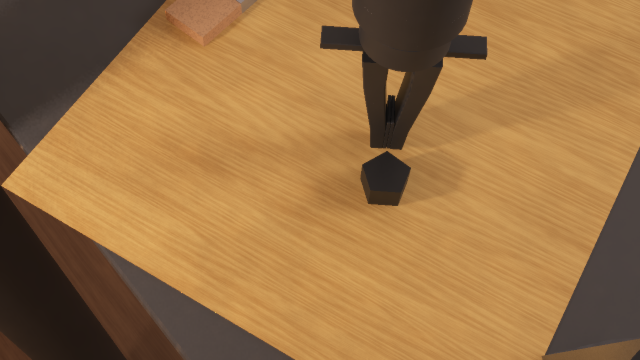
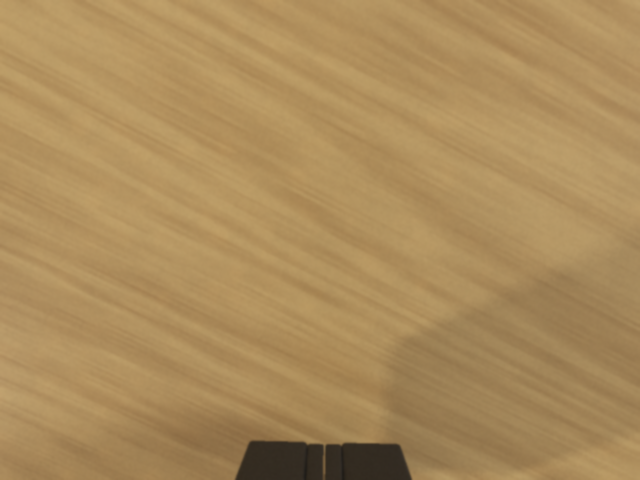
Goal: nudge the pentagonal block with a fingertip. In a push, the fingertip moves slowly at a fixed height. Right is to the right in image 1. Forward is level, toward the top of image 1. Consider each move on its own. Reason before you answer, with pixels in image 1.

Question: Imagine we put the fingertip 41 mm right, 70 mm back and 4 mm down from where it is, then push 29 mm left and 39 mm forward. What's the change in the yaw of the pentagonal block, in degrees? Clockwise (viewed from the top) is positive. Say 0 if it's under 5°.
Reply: Center of mass: (385, 180)
Path: (447, 222) to (404, 173)
Looking along the push, its line passes 16 mm right of the center of mass.
Pushing on the right turns it counterclockwise.
Answer: -18

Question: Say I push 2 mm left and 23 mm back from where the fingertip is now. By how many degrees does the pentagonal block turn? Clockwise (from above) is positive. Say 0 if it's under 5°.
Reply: Center of mass: (385, 180)
Path: (386, 135) to (385, 161)
The line of the push goes through the center of mass.
That leaves almost no lever to turn it.
Answer: 0

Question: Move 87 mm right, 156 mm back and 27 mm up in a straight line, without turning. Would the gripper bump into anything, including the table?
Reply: Path of the gripper's tip: (386, 135) to (540, 327)
Height above the table: 12 mm to 39 mm
After 9 mm, a finger hits the pentagonal block at (387, 150).
Answer: Yes.

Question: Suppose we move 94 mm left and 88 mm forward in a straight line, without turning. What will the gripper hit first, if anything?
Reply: Path of the gripper's tip: (386, 135) to (264, 38)
Height above the table: 12 mm to 12 mm
Nothing is in the way.
Answer: Nothing

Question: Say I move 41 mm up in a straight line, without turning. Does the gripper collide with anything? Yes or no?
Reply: Path of the gripper's tip: (386, 135) to (392, 104)
Height above the table: 12 mm to 53 mm
Nothing is in the way.
Answer: No

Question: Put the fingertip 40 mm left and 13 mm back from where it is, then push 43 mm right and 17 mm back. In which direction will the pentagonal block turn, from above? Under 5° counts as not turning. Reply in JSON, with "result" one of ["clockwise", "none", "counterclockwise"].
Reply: Center of mass: (385, 180)
Path: (332, 149) to (392, 170)
Looking along the push, its line passes 9 mm left of the center of mass.
Pushing on the left turns it clockwise.
Answer: {"result": "clockwise"}
